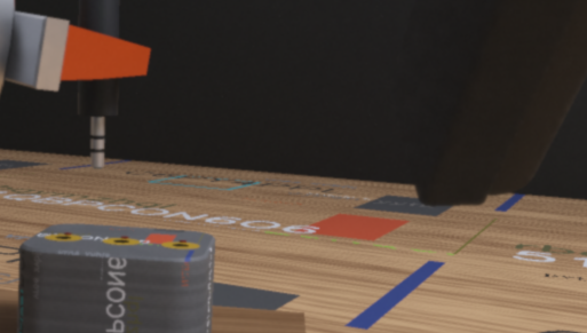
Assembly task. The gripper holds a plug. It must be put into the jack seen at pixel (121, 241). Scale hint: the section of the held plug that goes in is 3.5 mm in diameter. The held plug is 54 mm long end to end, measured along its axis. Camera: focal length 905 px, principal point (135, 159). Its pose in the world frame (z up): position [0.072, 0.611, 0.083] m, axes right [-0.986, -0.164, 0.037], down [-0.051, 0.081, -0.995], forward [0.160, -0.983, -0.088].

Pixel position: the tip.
(97, 168)

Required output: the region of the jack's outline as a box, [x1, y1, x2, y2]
[113, 240, 129, 243]

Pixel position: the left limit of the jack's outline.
(113, 241)

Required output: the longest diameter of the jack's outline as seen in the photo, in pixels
16 px

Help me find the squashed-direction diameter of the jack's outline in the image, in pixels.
3 px

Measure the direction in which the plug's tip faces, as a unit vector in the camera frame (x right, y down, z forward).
[-0.01, 0.99, 0.11]

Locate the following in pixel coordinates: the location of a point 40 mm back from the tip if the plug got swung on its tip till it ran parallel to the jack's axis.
(102, 13)

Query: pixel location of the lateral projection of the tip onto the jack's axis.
(123, 170)

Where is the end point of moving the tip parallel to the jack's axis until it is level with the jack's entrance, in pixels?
(95, 238)

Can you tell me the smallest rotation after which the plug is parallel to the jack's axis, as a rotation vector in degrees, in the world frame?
[1, -1, 0]

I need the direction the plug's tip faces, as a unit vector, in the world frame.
[-0.02, -0.02, -1.00]

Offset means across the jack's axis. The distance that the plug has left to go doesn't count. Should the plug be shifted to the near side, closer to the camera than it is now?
Yes

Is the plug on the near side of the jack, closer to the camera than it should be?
No

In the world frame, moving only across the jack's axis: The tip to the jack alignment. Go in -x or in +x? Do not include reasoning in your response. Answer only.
-x

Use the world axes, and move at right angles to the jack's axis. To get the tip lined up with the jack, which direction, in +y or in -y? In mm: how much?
+y, 2 mm

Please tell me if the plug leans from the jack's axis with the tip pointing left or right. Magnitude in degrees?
Right, 1 degree

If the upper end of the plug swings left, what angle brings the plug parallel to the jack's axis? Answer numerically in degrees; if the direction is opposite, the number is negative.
-1

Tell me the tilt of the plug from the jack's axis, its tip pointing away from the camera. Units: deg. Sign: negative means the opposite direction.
1
